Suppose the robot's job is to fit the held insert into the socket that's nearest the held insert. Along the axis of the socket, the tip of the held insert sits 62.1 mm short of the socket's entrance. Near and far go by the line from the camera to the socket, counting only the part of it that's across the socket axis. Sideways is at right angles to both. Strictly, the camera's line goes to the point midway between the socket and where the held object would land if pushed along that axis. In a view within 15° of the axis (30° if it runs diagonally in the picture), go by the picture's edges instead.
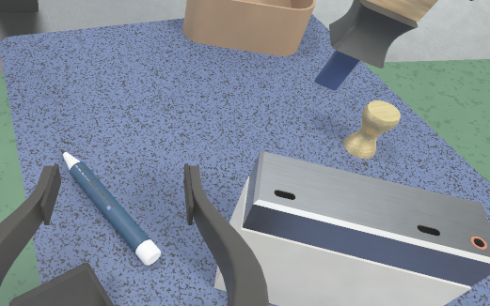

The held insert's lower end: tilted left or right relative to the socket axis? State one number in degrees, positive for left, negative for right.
9.5

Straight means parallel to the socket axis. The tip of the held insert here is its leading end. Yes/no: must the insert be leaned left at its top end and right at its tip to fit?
yes

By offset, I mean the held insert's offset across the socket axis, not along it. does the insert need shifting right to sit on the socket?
yes

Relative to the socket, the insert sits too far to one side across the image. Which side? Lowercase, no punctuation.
left

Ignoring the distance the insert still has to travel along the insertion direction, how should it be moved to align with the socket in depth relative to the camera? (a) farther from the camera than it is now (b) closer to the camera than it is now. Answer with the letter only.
a

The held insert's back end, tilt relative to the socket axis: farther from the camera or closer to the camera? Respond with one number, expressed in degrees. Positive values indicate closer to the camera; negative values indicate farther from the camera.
-6.0

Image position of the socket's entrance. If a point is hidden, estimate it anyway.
(284, 194)

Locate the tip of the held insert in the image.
(325, 85)

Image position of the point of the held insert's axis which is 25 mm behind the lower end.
(377, 15)

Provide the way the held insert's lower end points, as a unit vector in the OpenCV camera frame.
[-0.27, 0.60, 0.75]

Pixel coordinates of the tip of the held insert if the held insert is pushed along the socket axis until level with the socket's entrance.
(268, 198)

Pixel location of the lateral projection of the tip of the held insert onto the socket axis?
(346, 82)

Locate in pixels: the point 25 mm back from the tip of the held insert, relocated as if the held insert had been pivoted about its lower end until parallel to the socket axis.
(361, 12)
